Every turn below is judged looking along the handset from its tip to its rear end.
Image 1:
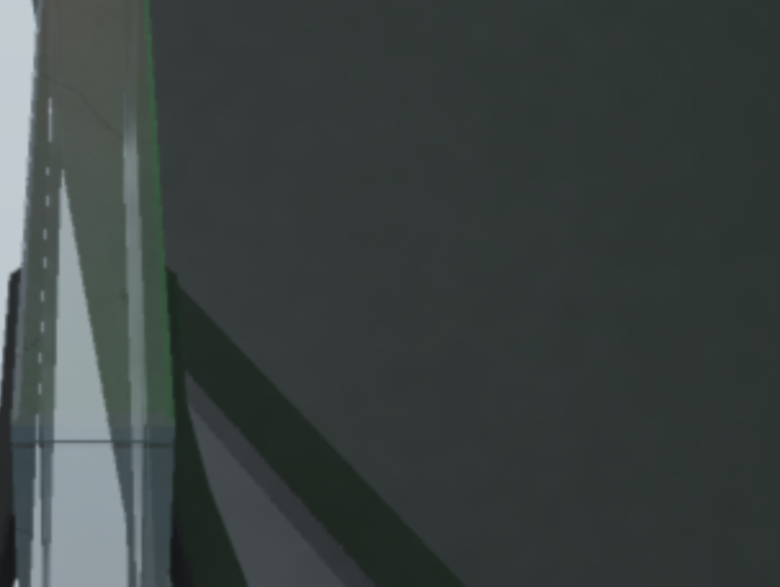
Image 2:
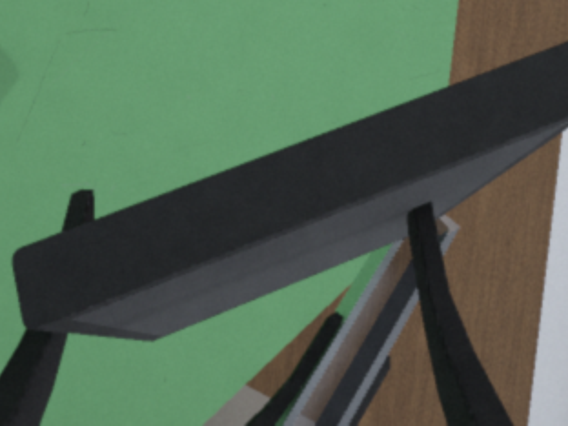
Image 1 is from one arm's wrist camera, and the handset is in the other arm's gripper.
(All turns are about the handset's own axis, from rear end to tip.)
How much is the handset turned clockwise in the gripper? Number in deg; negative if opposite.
21
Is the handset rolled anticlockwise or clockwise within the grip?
clockwise
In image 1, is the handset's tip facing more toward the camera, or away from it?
toward
